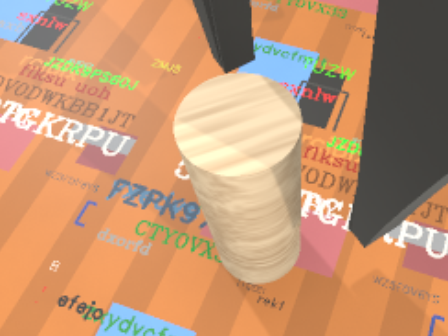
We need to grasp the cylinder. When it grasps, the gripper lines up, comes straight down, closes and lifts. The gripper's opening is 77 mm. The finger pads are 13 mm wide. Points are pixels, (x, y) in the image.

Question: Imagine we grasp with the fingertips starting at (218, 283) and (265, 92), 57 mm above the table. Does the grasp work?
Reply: Yes
